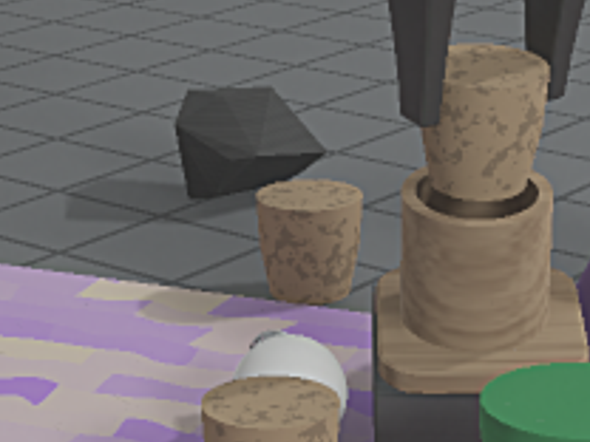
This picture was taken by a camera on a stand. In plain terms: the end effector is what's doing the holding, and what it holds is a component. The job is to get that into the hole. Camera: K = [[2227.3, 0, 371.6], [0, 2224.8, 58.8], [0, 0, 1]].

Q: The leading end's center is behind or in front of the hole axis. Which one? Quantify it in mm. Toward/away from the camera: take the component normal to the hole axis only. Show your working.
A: Leading end at (477, 181), hole at (477, 191)
Gap along the axis ≈ 2.1 mm
Pushed straight in, it lands at (477, 188)
Its miss has a component of 2.8 px away from the viewer
Scale that way ≈ 1.68 px/mm
Offset = 2.8 / 1.68 = 1.7 mm
So: Behind, 1.7 mm
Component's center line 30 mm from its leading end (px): (483, 76)
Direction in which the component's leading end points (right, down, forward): [-0.03, 0.94, 0.34]
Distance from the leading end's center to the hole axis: 1.7 mm
